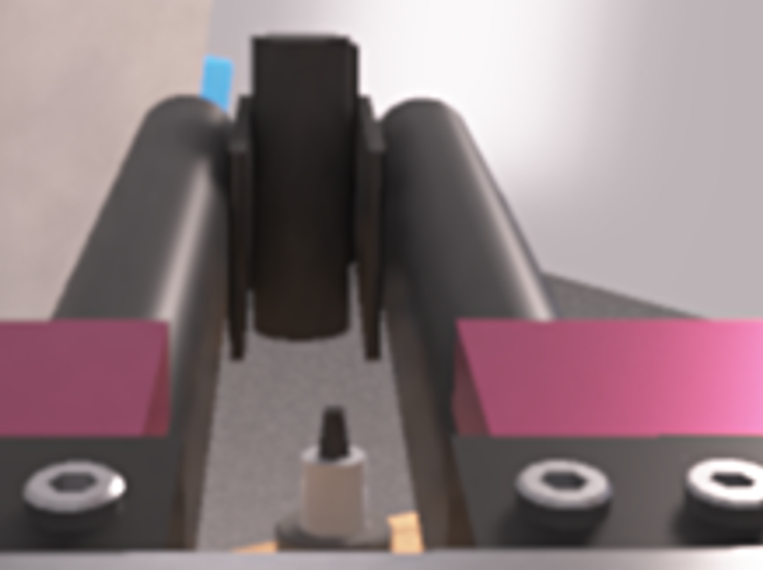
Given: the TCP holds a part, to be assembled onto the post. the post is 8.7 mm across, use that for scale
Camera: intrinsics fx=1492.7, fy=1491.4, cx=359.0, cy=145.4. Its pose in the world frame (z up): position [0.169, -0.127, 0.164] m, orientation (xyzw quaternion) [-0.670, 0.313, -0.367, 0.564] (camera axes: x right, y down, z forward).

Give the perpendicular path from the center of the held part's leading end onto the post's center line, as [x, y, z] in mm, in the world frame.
[3.8, -2.1, 0.6]
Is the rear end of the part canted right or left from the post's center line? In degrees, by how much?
0°
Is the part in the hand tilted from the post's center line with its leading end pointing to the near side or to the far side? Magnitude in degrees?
0°
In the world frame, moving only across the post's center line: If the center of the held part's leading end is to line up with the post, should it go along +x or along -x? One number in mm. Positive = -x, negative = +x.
-4
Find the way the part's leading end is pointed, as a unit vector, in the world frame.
[0.11, -0.09, -0.99]
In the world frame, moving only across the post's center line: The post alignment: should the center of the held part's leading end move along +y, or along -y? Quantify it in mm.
-y, 2 mm
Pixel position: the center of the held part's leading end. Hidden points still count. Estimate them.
[301, 329]
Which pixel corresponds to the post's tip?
[333, 408]
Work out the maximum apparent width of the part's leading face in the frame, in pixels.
98 px
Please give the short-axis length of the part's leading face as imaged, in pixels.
26 px
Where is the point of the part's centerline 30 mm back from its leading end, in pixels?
[300, 86]
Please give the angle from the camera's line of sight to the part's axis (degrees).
75°
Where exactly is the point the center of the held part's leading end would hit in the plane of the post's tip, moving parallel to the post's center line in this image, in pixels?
[302, 413]
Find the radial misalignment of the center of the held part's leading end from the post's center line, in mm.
4 mm
